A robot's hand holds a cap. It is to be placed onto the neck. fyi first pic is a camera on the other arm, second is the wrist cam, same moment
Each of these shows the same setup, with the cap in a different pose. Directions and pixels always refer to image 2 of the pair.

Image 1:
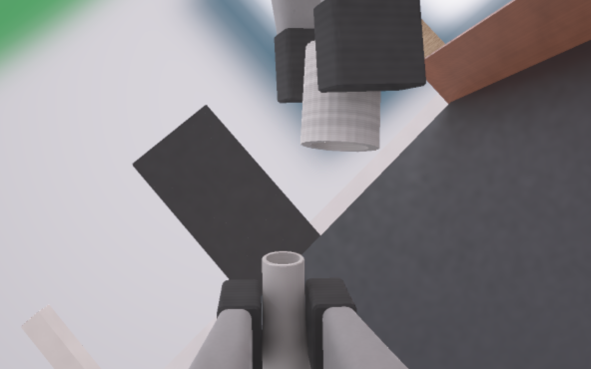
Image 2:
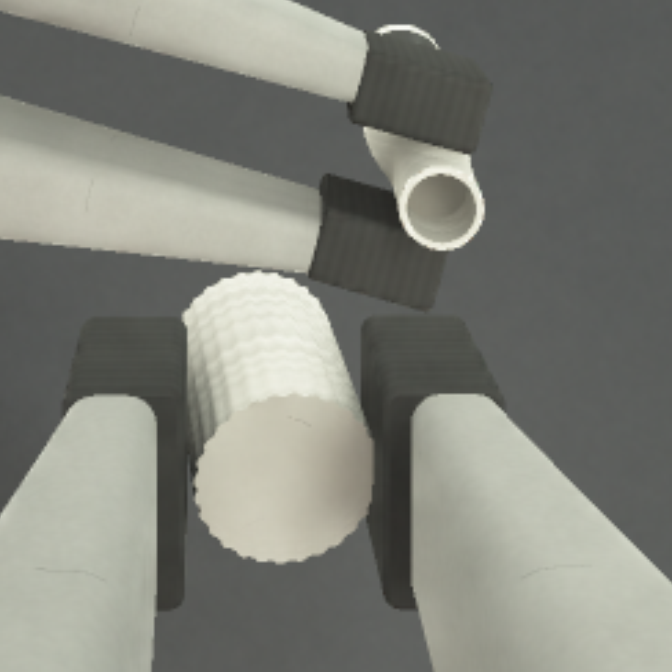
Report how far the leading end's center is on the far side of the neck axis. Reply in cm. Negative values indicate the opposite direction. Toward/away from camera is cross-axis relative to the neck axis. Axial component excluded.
0.44

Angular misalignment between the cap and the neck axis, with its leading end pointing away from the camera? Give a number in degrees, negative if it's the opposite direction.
-9

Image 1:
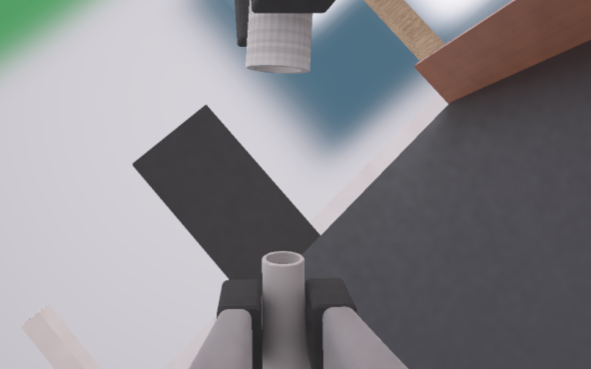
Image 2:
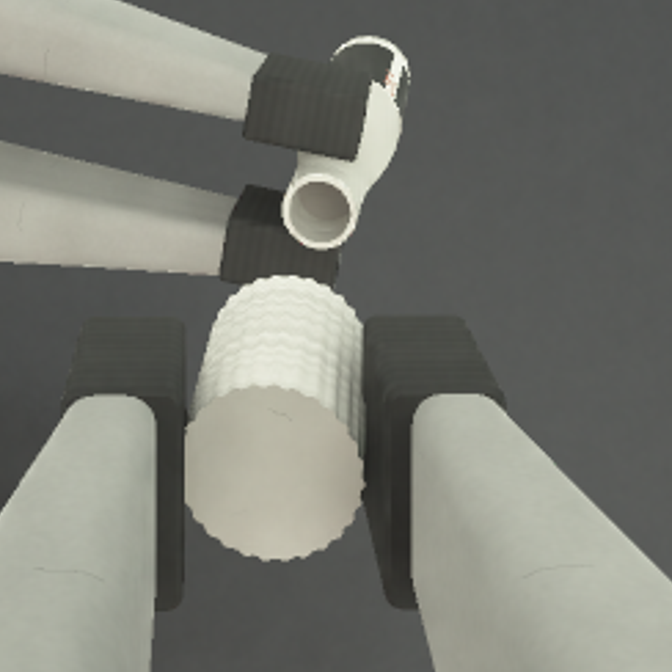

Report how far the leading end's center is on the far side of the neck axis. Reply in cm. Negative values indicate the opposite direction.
-0.09

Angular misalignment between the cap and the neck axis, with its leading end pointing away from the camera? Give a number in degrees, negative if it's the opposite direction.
-4

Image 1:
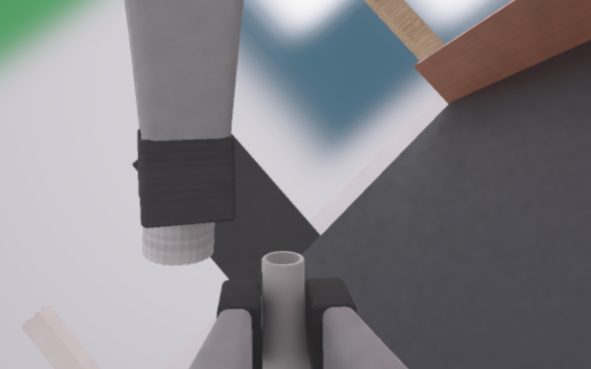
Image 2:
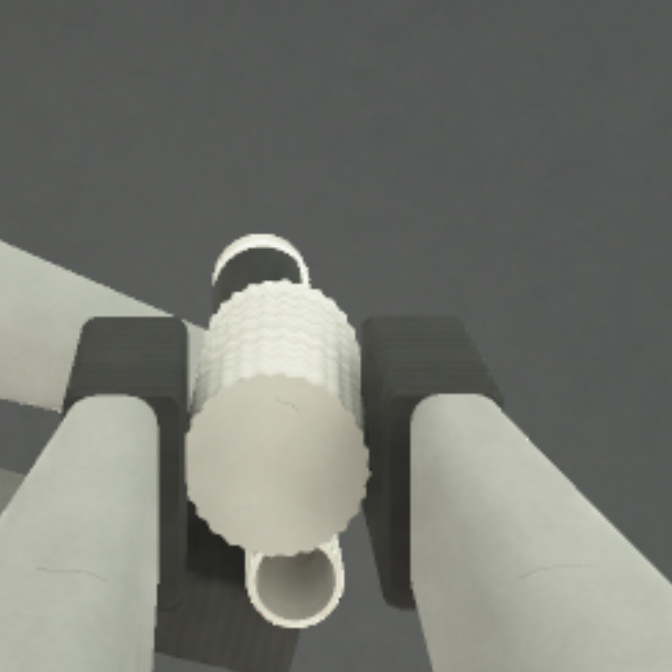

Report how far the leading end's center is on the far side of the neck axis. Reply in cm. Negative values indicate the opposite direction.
-2.65

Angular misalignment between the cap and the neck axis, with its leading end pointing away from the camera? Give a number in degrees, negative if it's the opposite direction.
-1

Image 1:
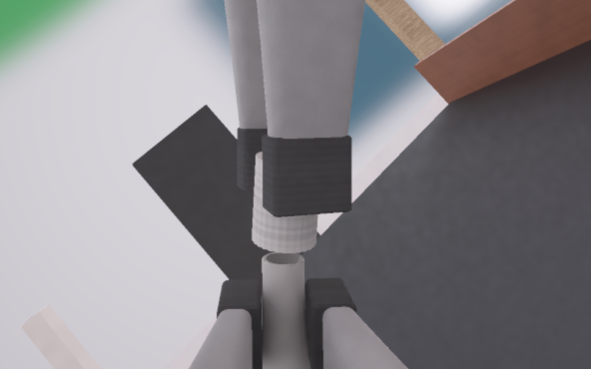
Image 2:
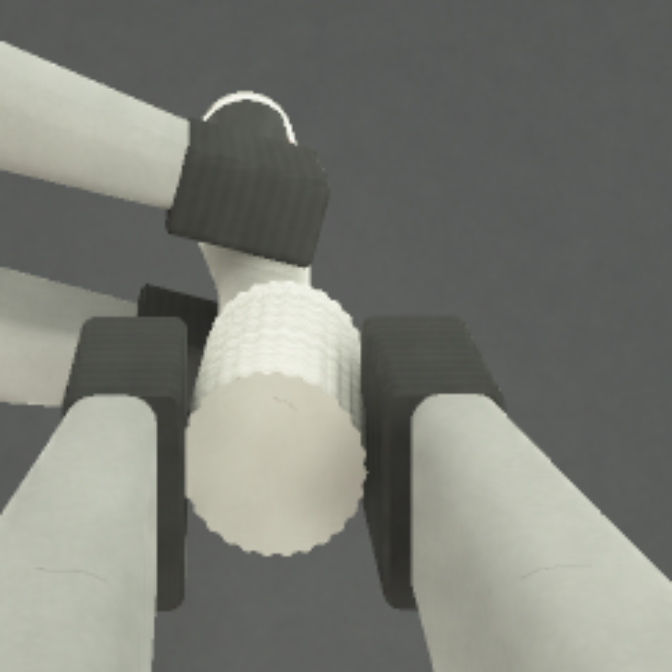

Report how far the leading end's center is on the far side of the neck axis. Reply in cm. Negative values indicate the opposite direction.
0.09

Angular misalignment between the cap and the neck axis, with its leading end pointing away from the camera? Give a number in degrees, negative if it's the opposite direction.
-1

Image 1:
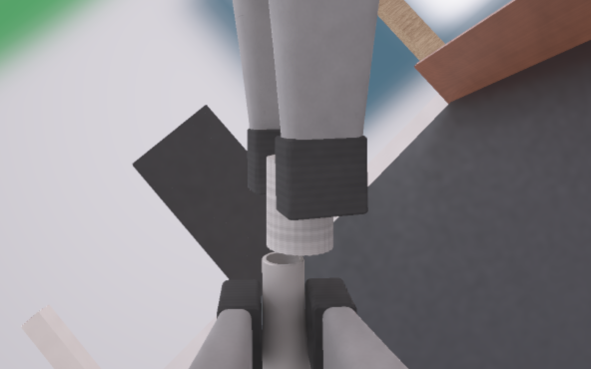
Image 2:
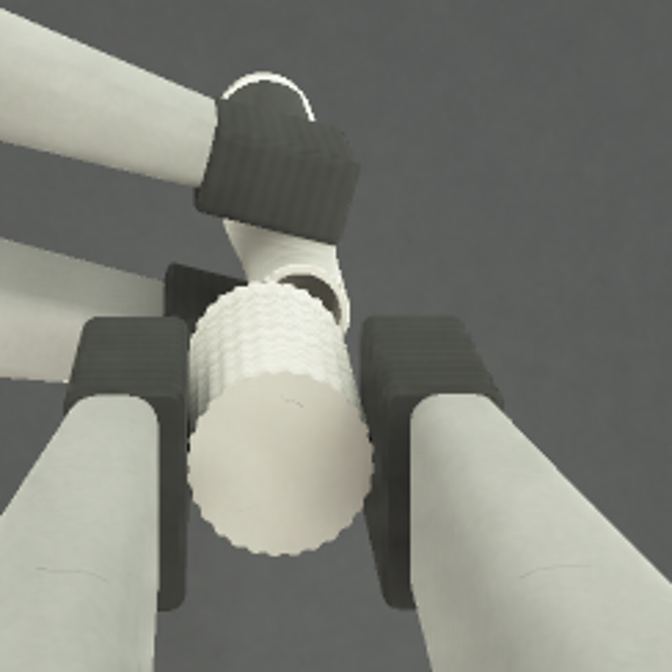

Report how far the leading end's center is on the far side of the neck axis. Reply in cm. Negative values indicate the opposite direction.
0.26

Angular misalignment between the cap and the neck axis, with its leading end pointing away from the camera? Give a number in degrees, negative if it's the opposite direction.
-1
